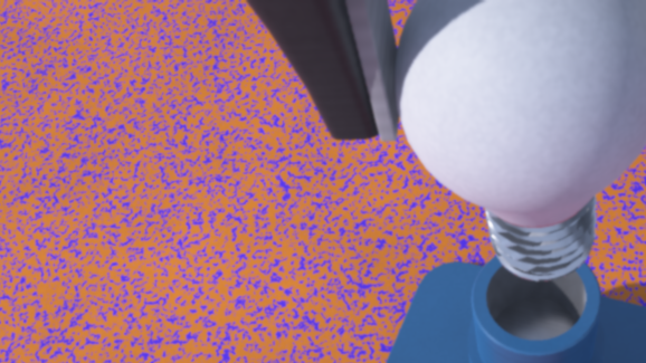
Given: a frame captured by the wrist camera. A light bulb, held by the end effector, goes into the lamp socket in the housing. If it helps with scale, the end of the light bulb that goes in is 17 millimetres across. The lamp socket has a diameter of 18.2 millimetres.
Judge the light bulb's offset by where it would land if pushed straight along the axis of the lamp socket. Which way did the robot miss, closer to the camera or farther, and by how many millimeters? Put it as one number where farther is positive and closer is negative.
+1.0 mm

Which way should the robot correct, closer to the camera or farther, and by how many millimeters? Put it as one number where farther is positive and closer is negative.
-1.0 mm

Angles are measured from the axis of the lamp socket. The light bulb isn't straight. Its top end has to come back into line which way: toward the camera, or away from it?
away

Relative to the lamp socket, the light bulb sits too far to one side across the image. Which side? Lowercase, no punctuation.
right

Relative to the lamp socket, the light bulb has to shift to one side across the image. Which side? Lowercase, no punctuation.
left

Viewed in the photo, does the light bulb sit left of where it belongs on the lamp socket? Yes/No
No

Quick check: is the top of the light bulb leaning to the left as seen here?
Yes.
